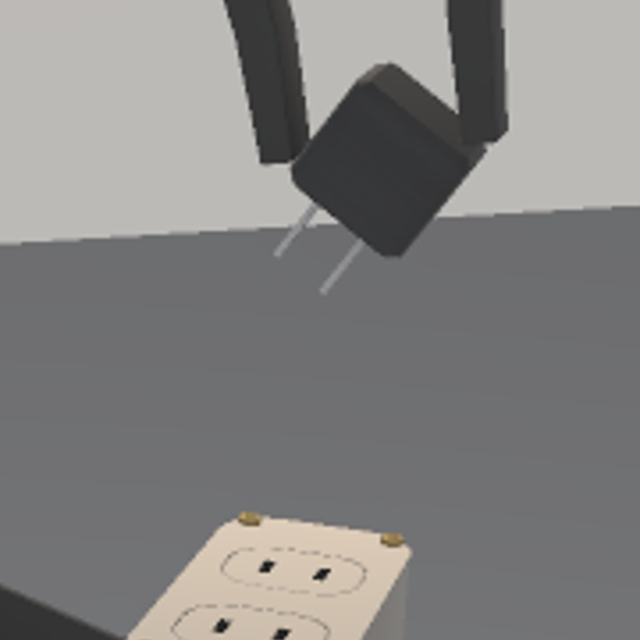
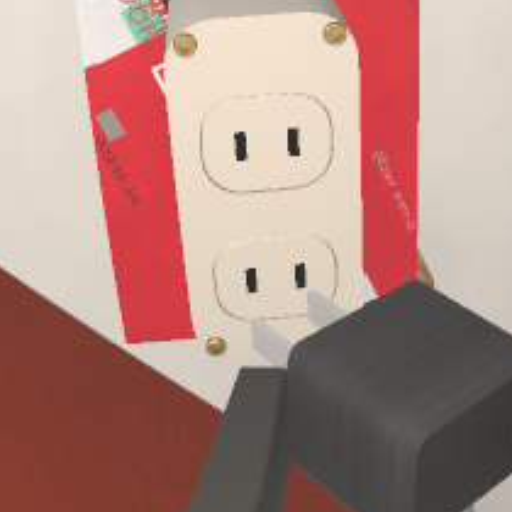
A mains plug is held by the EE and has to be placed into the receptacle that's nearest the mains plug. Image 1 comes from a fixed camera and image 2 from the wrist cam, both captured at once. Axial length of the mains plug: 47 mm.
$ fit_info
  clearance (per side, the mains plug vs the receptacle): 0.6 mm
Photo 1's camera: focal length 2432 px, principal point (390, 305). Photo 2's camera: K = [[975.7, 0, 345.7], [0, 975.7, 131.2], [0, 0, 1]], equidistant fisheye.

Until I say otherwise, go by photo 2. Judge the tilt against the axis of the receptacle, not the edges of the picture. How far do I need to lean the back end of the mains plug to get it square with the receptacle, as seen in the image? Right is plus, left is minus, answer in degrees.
-32.4°

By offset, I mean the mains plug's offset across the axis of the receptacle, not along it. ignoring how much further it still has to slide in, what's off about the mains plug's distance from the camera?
it's too far

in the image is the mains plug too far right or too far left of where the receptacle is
too far left

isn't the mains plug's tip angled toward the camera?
yes

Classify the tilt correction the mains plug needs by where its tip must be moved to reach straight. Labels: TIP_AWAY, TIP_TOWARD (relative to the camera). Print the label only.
TIP_AWAY

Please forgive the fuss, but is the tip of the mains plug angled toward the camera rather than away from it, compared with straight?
Yes
